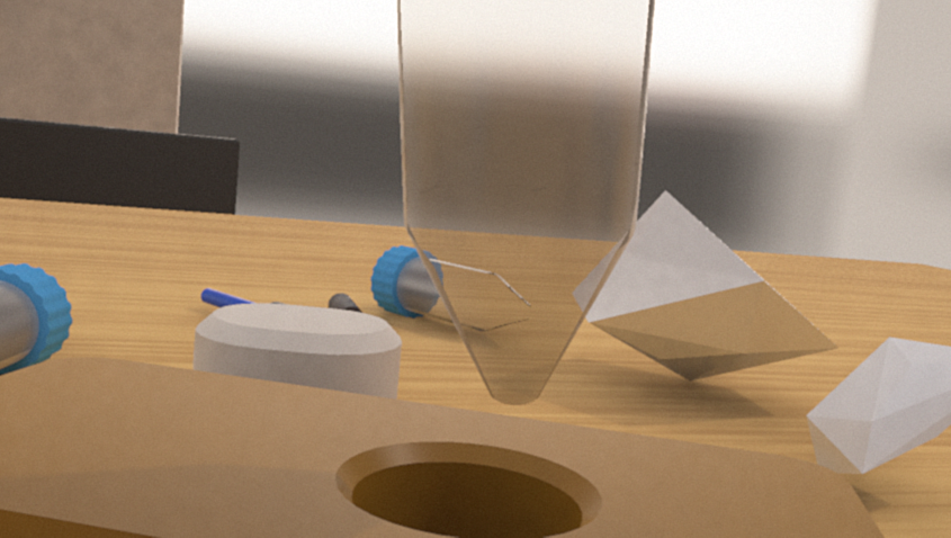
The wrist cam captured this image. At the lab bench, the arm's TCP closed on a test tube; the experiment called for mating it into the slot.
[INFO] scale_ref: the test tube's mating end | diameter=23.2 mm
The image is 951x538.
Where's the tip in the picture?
(514, 389)
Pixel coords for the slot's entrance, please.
(469, 484)
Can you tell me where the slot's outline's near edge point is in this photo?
(462, 529)
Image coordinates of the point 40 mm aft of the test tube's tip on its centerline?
(524, 25)
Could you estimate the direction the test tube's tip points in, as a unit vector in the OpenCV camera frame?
[0.00, 0.89, 0.46]
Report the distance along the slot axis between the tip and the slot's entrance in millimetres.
11.8 mm
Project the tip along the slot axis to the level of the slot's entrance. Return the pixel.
(504, 491)
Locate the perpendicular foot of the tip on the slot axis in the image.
(479, 383)
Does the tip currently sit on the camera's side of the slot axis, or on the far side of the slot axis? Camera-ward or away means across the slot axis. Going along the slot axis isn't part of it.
camera's side
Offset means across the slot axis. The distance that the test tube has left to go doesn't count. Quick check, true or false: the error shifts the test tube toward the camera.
True
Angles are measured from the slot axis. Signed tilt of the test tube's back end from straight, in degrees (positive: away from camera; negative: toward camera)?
-20°
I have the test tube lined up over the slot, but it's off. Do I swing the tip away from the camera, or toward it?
Toward the camera.
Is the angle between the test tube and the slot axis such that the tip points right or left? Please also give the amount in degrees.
right, 4°
